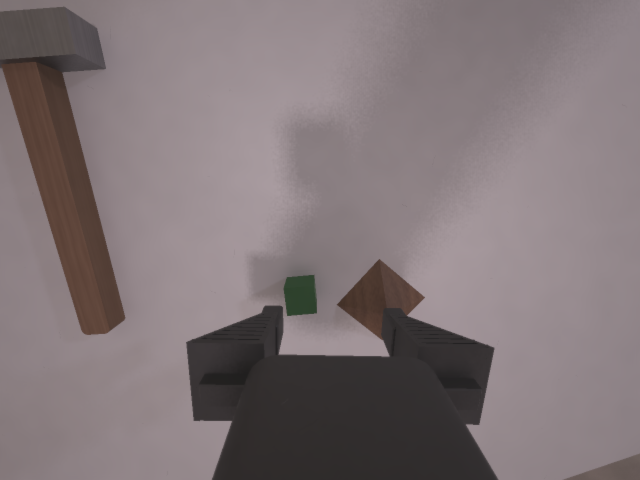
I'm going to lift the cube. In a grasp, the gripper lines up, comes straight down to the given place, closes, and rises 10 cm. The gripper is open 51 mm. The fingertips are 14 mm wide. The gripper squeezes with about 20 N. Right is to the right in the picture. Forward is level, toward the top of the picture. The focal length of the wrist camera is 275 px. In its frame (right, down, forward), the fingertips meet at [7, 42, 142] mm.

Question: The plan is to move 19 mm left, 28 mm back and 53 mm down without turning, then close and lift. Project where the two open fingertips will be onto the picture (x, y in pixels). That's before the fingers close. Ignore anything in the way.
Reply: [267, 318] and [337, 319]

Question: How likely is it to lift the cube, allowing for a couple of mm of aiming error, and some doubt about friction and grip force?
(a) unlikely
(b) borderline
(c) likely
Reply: a
